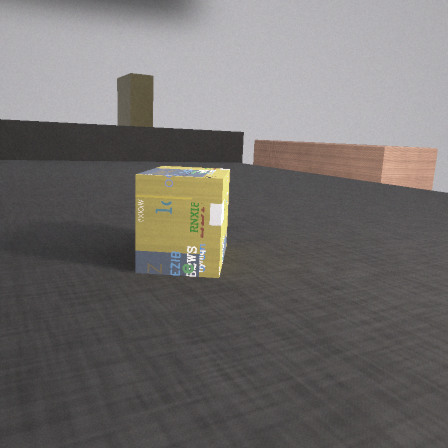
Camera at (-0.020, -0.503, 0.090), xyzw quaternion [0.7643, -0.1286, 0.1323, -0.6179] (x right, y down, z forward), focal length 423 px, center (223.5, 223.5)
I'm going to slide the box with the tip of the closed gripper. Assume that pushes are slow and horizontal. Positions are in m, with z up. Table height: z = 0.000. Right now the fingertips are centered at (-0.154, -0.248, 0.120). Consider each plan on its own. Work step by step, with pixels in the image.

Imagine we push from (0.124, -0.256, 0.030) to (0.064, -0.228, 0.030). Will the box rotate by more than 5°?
Center of mass: (187, 215)
Path: (286, 229) to (189, 224)
Looking along the push, its line passes 0.020 m left of the center of mass.
Pushing on the left turns it clockwise.
Answer: Yes.

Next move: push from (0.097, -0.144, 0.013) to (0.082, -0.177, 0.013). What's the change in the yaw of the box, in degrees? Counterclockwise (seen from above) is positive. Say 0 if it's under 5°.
Center of mass: (187, 215)
Path: (198, 222) to (193, 230)
The line of the push goes through the center of mass.
That leaves almost no lever to turn it.
Answer: 0
